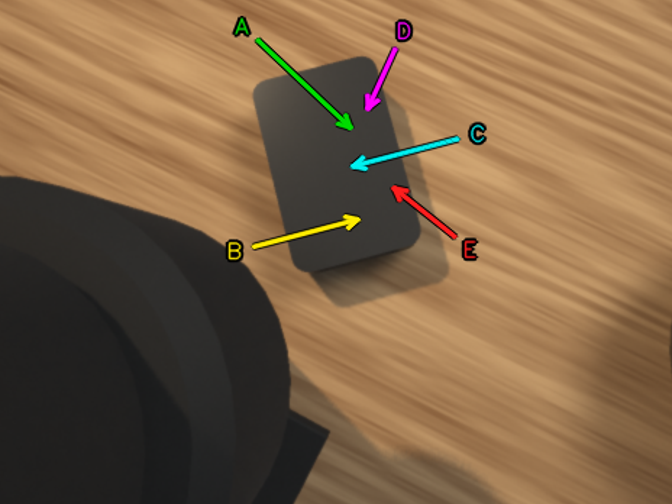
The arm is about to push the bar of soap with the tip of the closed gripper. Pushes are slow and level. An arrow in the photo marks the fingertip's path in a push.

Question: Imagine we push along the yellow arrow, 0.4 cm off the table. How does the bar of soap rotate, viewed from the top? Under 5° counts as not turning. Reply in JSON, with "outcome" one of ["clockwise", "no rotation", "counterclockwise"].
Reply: {"outcome": "counterclockwise"}
